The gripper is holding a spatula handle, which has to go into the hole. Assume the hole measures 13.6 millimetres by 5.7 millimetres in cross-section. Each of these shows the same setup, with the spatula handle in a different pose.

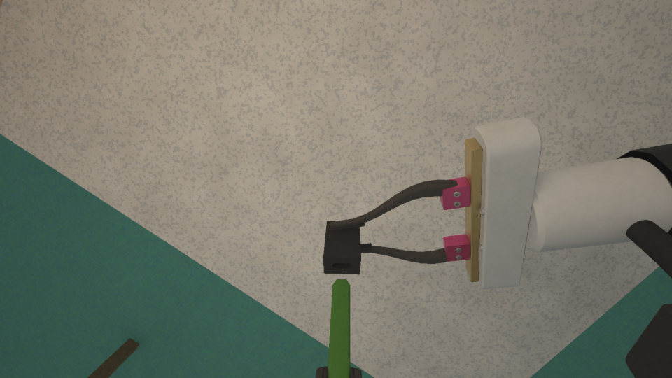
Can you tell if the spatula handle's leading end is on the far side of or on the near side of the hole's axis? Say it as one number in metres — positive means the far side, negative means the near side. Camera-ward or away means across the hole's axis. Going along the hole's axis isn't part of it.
0.0000
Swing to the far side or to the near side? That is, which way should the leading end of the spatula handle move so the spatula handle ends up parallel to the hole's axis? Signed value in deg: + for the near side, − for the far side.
0.0
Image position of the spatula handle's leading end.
(341, 280)
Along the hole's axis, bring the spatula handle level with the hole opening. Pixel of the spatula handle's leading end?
(342, 265)
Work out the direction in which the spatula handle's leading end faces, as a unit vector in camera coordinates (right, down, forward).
[0.03, -0.58, 0.81]

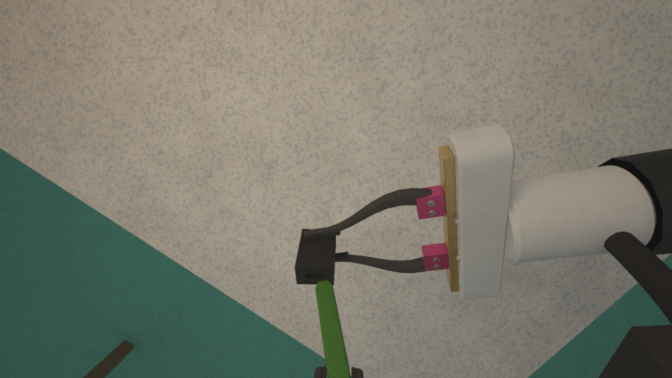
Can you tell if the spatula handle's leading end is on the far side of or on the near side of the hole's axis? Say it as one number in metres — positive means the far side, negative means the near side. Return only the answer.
-0.0010
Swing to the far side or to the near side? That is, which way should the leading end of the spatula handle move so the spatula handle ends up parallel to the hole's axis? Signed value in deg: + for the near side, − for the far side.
2.0
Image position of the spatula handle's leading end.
(323, 281)
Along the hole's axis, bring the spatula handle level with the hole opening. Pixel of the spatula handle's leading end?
(323, 276)
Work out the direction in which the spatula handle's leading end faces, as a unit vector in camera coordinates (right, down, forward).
[-0.19, -0.57, 0.80]

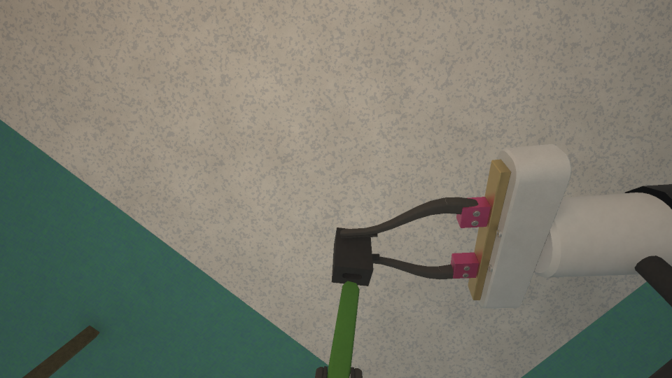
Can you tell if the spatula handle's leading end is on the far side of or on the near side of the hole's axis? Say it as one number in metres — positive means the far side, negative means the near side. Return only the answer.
0.0017
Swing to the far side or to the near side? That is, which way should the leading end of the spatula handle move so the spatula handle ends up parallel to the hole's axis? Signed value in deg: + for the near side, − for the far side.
2.8
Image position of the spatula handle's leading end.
(351, 283)
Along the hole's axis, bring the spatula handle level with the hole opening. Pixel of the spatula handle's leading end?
(351, 278)
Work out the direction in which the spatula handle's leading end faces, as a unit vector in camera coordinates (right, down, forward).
[0.15, -0.54, 0.83]

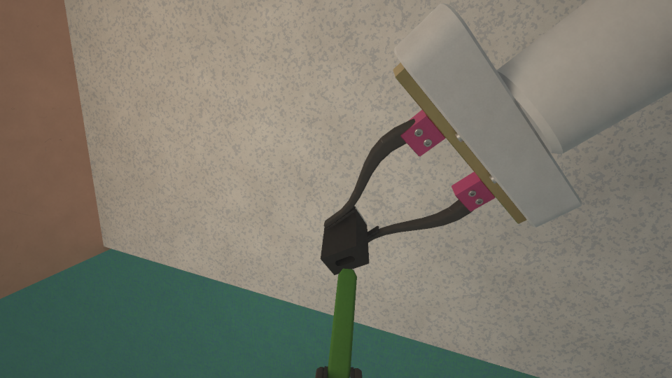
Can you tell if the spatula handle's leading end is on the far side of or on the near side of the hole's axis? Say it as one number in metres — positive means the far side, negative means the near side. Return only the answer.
0.0012
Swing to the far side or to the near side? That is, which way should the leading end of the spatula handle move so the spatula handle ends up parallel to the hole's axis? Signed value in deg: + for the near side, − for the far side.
-17.7
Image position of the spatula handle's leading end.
(348, 269)
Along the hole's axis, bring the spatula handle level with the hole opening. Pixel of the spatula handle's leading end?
(348, 262)
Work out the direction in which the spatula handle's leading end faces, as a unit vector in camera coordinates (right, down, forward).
[0.10, -0.79, 0.61]

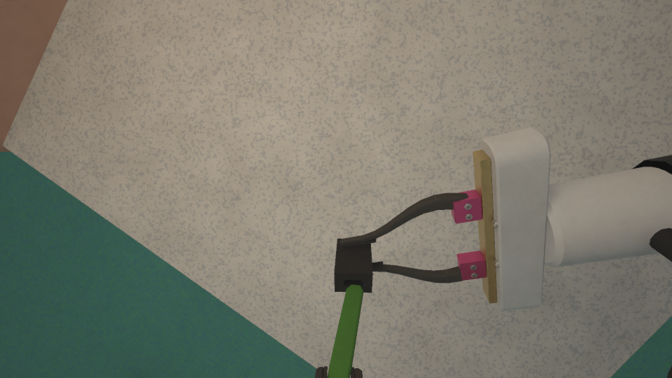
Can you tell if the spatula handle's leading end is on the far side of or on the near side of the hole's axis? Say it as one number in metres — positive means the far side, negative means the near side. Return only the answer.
-0.0002
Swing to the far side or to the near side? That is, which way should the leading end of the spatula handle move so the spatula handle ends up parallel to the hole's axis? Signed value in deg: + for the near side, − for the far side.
-1.0
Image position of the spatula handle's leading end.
(355, 286)
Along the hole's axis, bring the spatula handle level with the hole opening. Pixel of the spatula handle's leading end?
(355, 283)
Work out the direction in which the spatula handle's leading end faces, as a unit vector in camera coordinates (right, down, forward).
[0.19, -0.49, 0.85]

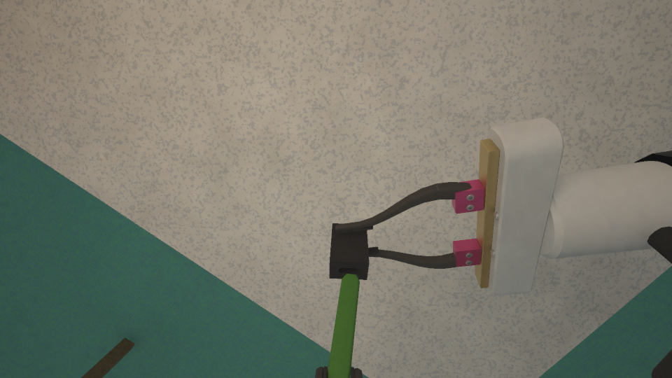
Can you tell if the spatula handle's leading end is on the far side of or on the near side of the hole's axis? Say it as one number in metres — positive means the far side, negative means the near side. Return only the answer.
-0.0033
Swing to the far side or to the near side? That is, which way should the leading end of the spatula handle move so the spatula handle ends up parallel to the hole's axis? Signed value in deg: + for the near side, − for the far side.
-7.8
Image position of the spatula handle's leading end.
(351, 275)
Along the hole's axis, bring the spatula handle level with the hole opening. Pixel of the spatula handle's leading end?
(351, 267)
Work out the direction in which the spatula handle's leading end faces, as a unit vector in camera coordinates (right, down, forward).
[0.14, -0.68, 0.71]

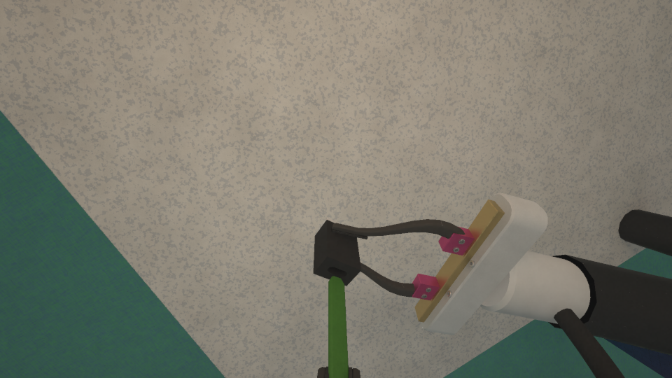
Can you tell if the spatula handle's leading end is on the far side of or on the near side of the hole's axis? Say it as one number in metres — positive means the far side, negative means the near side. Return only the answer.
0.0053
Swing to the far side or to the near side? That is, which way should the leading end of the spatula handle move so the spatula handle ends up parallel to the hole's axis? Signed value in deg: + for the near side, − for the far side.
-5.6
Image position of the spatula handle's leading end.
(336, 278)
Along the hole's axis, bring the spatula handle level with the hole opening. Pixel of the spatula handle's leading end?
(336, 277)
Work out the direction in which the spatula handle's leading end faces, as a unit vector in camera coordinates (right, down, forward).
[-0.03, -0.62, 0.78]
